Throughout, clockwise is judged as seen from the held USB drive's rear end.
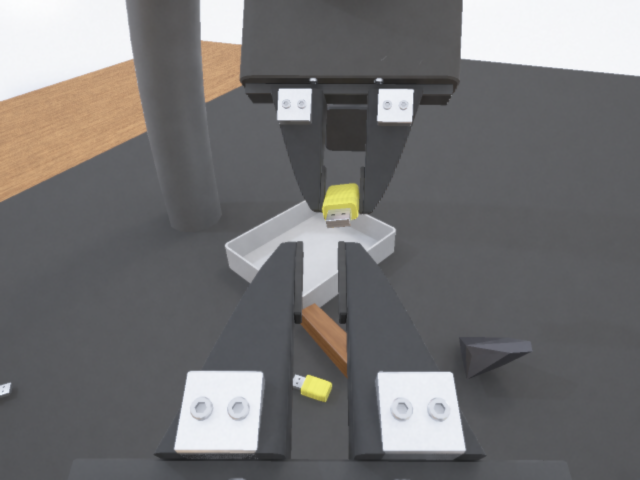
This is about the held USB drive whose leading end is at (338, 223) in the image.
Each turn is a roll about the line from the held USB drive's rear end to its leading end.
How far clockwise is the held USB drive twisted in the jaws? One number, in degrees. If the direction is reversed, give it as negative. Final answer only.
+9
